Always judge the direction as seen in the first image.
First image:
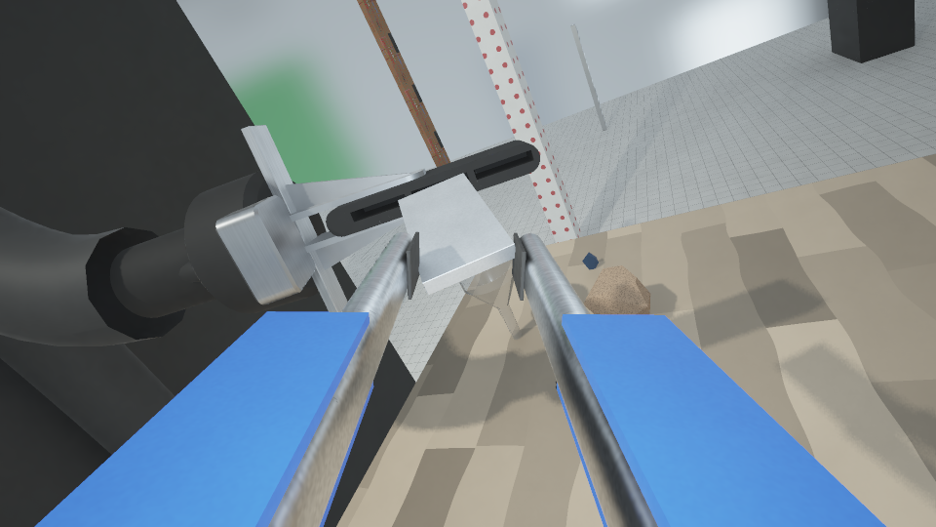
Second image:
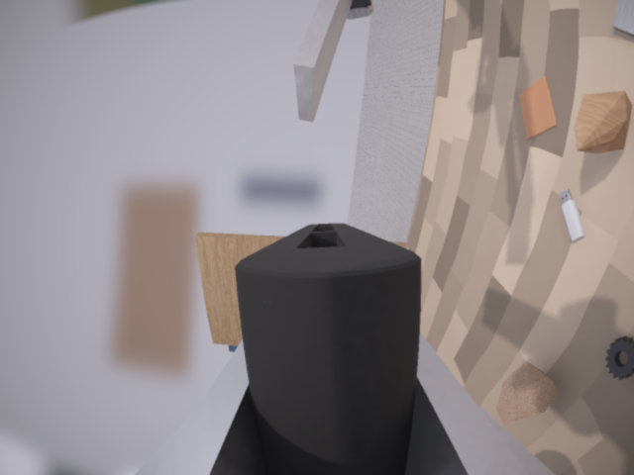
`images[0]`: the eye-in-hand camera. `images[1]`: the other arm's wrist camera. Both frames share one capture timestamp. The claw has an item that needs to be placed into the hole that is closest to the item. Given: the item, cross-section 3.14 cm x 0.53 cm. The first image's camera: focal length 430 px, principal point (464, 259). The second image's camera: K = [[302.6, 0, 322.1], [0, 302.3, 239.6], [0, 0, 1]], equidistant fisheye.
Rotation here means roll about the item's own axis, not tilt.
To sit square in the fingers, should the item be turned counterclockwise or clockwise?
clockwise
